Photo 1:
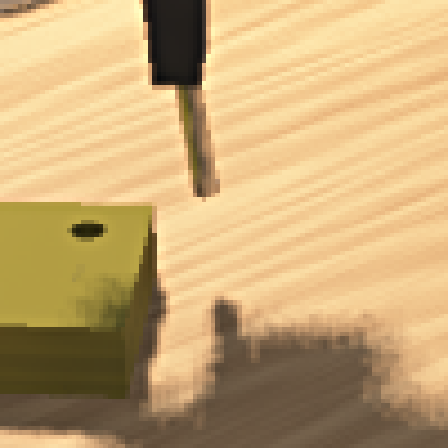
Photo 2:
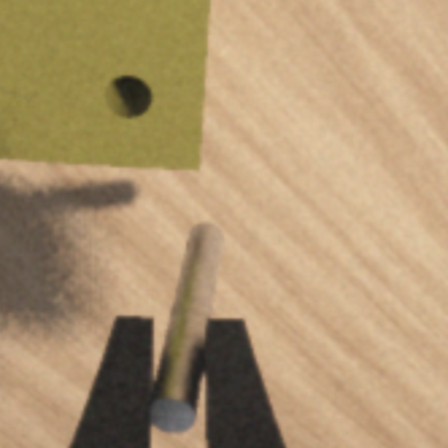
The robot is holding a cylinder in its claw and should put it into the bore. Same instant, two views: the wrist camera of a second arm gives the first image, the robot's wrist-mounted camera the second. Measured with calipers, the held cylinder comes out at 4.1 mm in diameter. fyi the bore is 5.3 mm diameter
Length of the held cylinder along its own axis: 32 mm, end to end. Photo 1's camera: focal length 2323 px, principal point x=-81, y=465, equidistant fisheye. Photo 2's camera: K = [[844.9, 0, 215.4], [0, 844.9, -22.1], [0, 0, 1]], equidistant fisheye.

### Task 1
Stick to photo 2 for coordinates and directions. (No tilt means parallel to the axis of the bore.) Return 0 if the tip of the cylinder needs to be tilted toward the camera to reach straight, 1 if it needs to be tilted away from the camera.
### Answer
0
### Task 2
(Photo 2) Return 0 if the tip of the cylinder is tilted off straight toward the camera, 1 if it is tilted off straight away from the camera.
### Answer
1
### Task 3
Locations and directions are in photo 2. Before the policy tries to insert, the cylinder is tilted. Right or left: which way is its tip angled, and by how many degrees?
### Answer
Right, 6.6 degrees
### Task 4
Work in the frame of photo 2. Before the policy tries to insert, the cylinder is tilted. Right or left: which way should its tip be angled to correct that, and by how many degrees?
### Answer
Left, 6.6 degrees
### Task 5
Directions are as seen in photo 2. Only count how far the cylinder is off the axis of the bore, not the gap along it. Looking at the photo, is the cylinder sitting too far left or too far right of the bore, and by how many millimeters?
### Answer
Too far right, 9 mm
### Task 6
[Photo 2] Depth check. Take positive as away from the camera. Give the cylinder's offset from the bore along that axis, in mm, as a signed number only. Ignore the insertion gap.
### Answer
+17
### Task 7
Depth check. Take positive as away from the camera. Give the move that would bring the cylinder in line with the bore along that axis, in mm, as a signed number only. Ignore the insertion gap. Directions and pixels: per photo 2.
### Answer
-17
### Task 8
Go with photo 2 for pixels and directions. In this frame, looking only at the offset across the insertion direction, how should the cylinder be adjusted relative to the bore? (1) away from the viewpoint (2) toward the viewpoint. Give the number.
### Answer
2
